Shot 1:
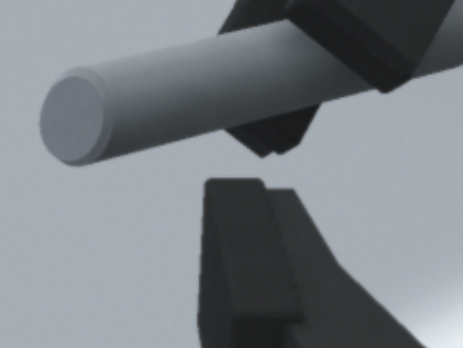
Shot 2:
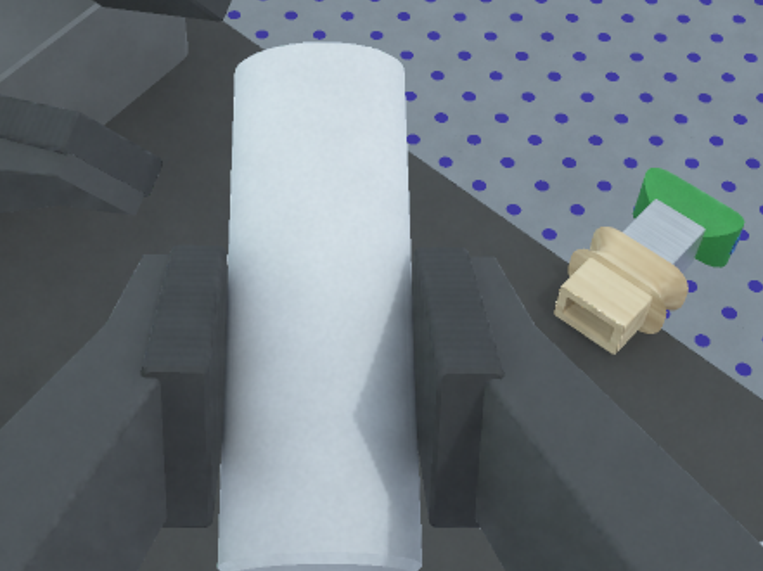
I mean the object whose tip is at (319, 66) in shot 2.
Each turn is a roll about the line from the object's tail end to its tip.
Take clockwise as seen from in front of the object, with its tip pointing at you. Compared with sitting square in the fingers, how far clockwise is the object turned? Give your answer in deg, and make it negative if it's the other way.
+3

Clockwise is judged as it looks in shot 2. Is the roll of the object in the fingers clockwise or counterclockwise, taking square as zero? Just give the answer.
counterclockwise

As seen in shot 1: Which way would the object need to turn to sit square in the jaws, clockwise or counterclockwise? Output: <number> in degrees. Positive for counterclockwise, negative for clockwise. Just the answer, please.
+3
